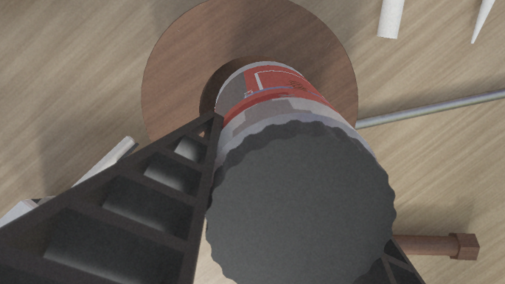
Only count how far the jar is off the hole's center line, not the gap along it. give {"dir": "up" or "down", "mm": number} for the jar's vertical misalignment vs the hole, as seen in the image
{"dir": "up", "mm": 3.4}
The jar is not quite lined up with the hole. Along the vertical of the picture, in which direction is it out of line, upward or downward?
Upward
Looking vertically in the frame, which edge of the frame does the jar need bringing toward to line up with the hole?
The bottom edge
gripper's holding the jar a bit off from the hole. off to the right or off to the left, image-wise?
to the right
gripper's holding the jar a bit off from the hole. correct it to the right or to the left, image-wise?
to the left
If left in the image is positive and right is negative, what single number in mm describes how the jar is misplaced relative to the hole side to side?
-5.6 mm
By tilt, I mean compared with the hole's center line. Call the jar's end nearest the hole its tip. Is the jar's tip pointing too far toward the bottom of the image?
No
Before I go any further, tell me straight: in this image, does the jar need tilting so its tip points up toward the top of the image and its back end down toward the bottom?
No
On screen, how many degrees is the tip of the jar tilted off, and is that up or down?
2.5°, up
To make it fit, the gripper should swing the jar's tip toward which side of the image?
Right
